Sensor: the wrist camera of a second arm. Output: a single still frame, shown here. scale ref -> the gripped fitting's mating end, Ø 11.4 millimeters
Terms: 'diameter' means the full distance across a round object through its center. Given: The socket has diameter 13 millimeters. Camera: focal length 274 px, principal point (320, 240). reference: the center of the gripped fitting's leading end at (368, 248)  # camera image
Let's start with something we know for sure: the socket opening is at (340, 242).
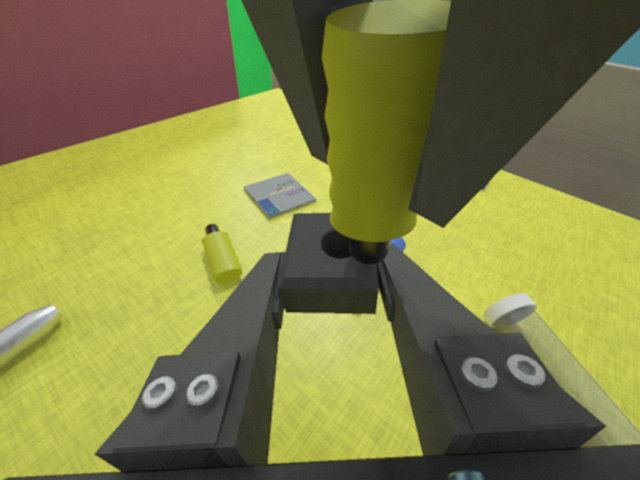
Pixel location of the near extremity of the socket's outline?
(340, 257)

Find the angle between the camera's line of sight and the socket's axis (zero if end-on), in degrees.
44 degrees

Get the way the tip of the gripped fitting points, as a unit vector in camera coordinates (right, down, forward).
[0.06, 0.59, 0.81]

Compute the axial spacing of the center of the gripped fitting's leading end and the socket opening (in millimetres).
4 mm

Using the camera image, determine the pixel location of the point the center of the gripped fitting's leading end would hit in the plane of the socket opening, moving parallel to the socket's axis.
(367, 256)

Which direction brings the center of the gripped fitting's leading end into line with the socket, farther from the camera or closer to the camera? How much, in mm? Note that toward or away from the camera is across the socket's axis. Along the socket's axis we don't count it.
farther, 6 mm

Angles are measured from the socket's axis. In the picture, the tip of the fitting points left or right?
left

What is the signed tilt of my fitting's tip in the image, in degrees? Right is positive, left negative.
-2°

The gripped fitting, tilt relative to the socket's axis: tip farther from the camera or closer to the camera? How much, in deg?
farther, 8 degrees

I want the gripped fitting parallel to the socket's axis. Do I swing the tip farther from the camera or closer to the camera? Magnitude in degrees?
closer, 8 degrees

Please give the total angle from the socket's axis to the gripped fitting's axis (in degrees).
9 degrees
